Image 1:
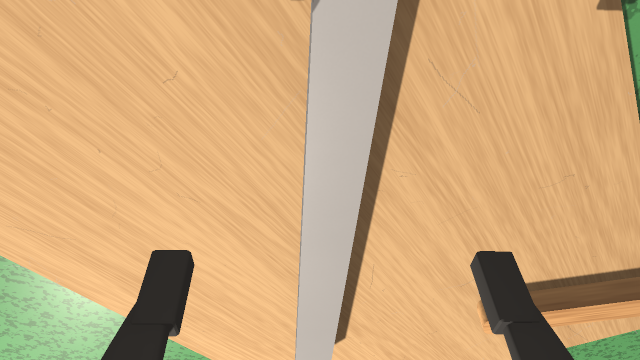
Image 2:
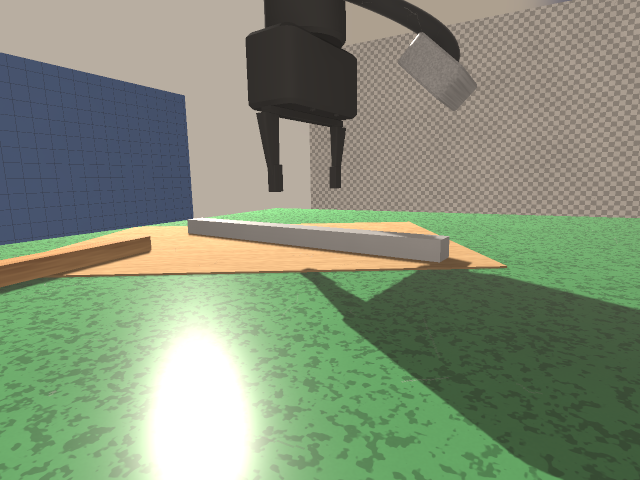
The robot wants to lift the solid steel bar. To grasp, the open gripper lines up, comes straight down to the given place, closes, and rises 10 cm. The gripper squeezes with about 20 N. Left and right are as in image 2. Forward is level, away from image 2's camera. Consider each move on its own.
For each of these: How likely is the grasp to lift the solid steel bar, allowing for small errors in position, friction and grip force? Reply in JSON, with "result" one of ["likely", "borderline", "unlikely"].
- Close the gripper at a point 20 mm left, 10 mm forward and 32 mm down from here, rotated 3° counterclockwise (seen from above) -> {"result": "borderline"}
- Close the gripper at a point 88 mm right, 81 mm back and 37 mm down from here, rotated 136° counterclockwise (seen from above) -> {"result": "unlikely"}
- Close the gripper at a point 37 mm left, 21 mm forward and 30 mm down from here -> {"result": "unlikely"}
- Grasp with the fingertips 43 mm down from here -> {"result": "likely"}
